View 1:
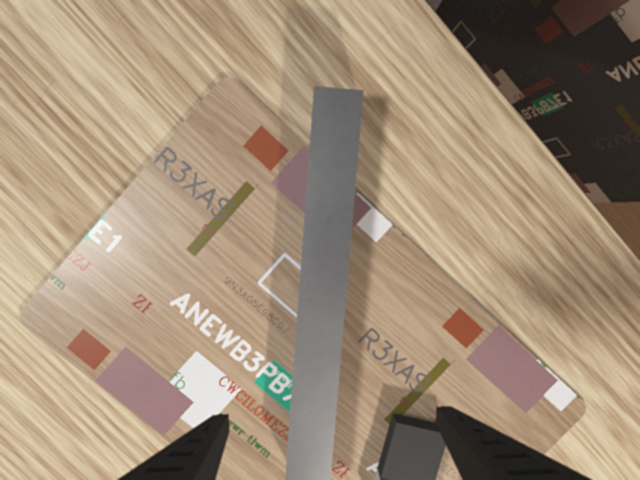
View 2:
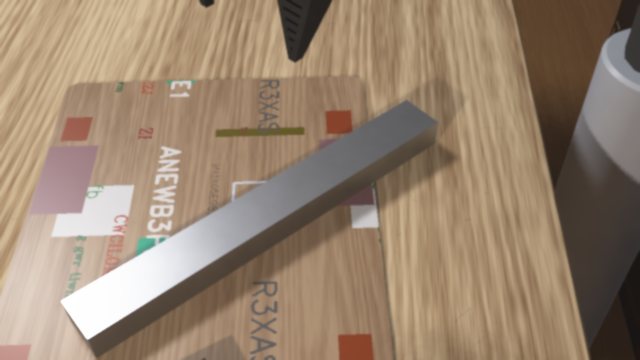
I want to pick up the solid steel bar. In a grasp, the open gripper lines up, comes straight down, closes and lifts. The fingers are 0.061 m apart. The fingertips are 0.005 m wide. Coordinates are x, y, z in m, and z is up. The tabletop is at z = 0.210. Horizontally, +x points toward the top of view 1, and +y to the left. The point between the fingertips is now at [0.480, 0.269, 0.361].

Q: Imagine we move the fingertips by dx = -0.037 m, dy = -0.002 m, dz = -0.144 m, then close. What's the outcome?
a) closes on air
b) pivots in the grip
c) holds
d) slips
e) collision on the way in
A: b

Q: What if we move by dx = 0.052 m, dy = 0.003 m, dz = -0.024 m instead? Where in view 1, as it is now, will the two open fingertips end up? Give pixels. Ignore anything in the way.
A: [233, 238] and [407, 234]

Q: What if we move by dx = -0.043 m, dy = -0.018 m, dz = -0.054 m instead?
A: [298, 438] and [430, 433]

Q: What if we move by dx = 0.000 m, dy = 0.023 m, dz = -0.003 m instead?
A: [156, 417] and [358, 409]

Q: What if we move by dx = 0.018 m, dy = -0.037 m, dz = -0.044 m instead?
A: [342, 315] and [487, 311]
